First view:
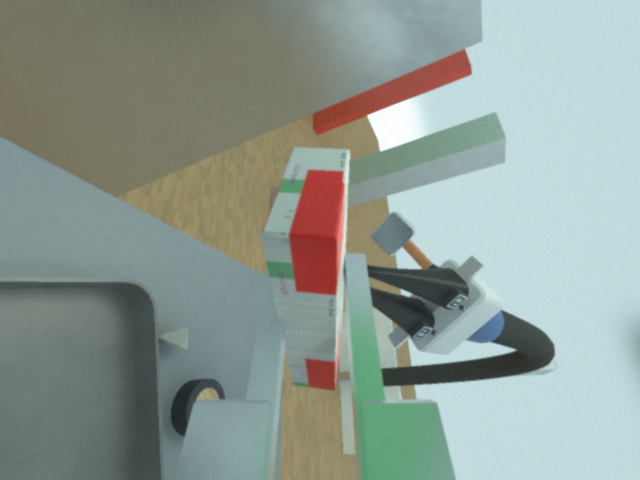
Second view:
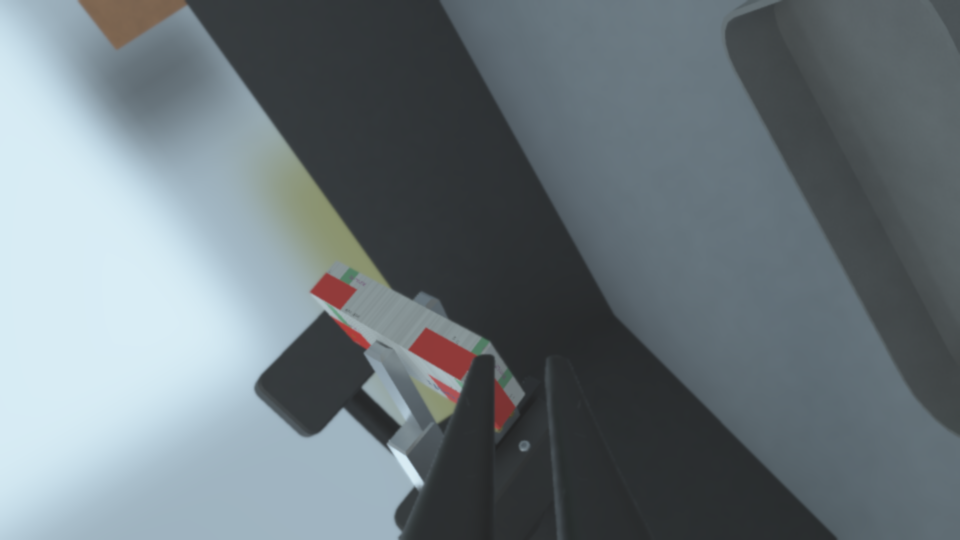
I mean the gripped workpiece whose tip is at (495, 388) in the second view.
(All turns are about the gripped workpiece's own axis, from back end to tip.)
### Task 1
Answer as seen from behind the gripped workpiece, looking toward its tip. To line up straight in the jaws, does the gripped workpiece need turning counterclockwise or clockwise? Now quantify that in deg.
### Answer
Counterclockwise, 8°

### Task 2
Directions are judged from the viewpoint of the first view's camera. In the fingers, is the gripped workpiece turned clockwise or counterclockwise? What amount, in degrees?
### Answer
Clockwise, 8°

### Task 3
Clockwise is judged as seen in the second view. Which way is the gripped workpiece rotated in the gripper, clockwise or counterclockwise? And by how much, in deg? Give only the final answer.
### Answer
Counterclockwise, 8°

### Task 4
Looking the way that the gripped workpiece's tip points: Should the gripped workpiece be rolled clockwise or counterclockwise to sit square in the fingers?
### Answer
Counterclockwise
